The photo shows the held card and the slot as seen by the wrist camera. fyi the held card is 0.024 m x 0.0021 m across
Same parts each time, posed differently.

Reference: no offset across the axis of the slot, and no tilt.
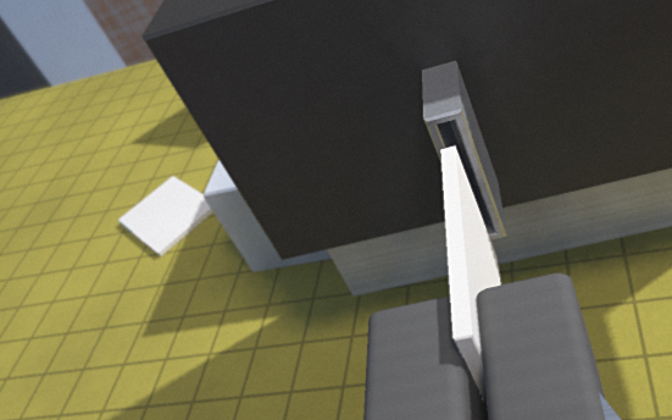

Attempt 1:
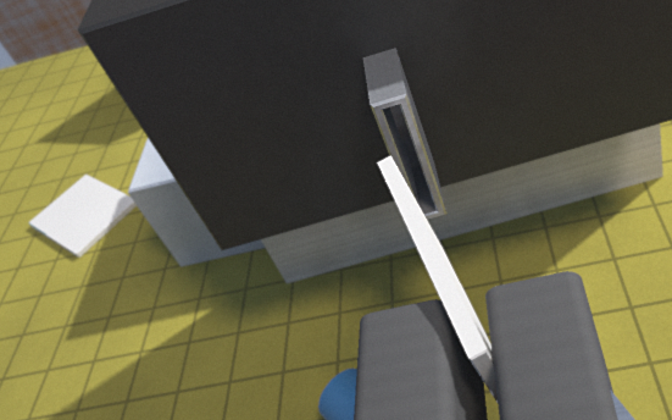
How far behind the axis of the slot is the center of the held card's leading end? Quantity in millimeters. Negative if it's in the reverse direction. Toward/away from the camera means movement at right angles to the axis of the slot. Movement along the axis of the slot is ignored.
-2.3
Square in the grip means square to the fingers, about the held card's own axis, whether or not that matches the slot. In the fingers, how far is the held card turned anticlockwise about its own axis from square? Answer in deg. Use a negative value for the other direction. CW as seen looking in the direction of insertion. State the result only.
1
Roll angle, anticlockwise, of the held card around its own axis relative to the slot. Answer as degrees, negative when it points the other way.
6

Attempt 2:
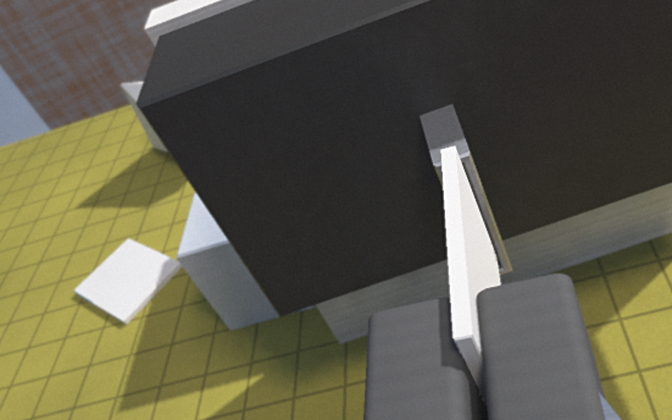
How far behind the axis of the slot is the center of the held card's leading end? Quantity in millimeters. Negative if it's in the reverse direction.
-7.2
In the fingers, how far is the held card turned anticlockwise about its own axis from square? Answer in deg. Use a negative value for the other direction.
0
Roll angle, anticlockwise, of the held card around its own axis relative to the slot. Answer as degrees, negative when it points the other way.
0

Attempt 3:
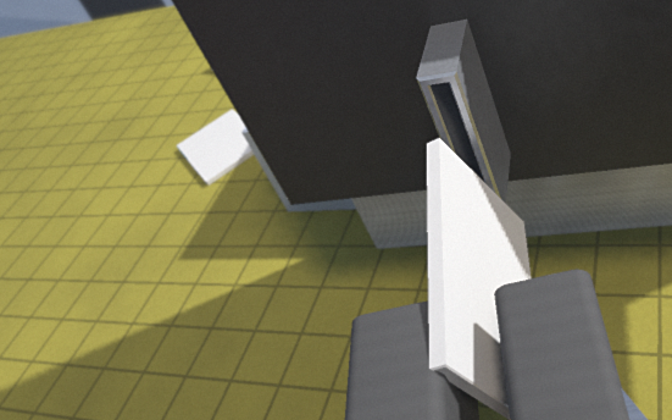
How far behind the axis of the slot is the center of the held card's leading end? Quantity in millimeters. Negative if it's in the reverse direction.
3.3
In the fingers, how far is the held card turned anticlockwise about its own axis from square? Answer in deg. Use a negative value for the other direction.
17
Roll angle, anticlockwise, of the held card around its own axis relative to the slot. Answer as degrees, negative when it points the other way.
16

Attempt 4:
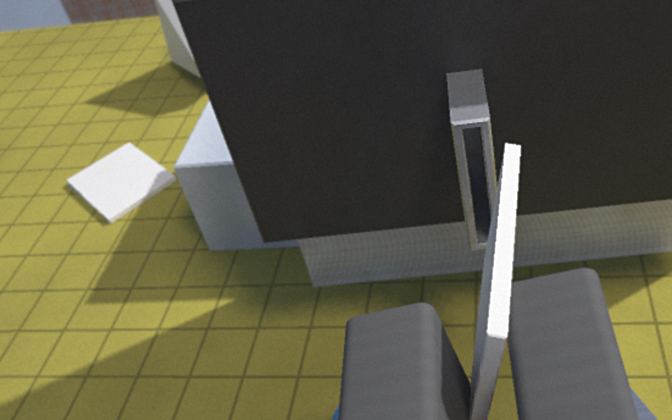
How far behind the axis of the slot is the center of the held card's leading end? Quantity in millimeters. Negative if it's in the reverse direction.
-2.1
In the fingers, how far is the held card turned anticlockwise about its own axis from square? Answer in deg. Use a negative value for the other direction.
-22
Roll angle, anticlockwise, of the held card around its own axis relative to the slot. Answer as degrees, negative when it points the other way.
-12

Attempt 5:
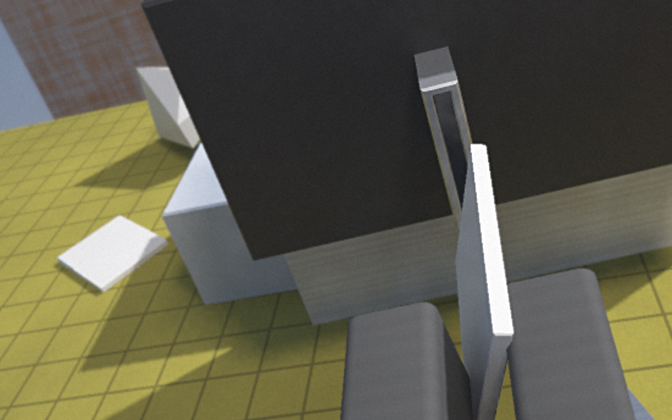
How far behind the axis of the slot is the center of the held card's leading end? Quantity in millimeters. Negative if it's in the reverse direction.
2.8
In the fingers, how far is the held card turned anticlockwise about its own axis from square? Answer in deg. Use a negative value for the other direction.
-21
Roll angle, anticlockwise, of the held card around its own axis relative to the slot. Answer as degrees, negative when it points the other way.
-16

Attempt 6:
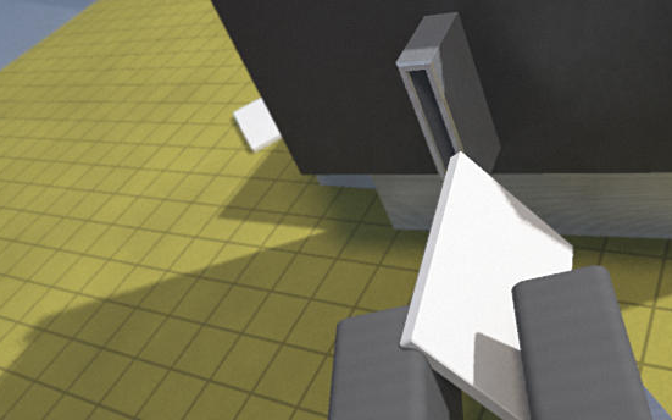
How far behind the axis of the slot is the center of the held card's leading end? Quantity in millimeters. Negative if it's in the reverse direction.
2.3
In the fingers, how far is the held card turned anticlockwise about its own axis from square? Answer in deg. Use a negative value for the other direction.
30
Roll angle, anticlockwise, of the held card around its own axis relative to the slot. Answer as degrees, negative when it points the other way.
30

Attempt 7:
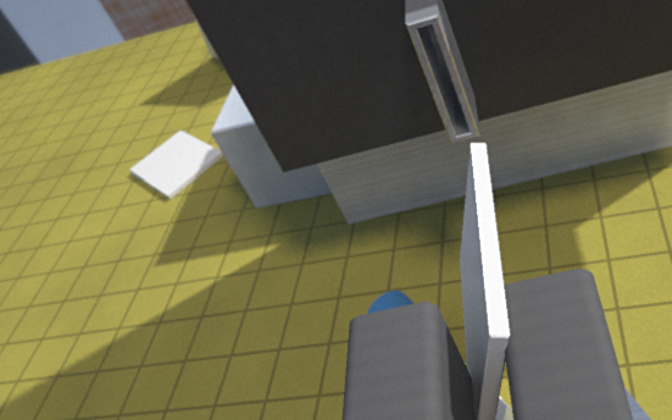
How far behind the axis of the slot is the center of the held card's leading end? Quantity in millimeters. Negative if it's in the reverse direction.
3.4
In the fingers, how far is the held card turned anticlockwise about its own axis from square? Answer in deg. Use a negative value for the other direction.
-19
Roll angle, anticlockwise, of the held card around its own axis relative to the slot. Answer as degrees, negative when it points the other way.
-19
